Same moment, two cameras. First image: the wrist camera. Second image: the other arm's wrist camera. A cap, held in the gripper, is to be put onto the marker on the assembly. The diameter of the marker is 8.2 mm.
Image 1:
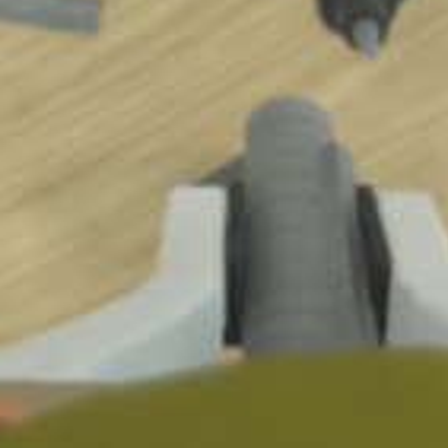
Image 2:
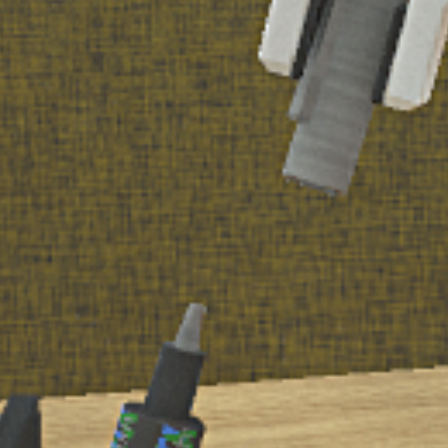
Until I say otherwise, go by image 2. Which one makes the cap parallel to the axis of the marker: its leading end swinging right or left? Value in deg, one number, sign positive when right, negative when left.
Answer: 1
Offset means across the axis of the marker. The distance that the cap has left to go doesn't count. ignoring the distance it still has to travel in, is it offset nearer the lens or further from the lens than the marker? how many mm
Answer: nearer the lens, 3.8 mm
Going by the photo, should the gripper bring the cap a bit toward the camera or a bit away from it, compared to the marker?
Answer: A bit away from the camera, 3.8 mm.
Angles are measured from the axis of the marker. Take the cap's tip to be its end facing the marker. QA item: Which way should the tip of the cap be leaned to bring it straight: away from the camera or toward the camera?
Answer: The tip should be leaned 7° away from the camera.
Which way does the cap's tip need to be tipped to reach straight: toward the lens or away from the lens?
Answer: Away from the lens, by 7°.
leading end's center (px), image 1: (289, 129)
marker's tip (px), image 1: (370, 53)
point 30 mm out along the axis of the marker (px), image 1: (398, 162)
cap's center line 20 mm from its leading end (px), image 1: (294, 244)
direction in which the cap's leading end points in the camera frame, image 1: [0.00, -0.56, 0.83]
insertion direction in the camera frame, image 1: [0.00, -0.45, 0.89]
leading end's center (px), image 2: (313, 186)
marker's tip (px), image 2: (197, 304)
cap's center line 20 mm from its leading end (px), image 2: (350, 72)
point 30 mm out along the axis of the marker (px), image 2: (248, 132)
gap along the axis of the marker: 24.6 mm
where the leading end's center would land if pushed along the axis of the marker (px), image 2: (271, 328)
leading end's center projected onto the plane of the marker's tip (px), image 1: (283, 44)
